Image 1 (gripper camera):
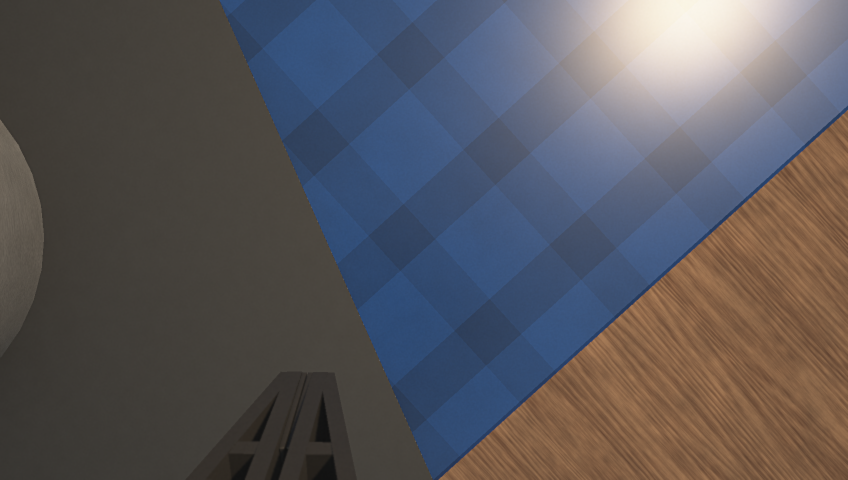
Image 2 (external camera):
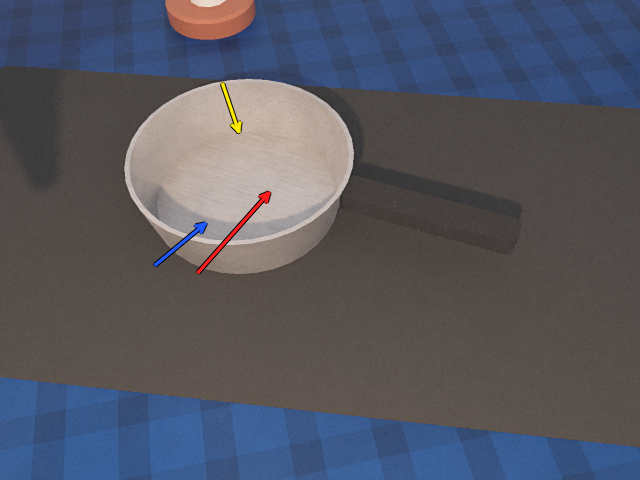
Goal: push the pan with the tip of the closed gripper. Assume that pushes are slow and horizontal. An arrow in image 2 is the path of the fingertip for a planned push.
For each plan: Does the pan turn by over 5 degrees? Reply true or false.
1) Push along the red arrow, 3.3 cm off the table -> true
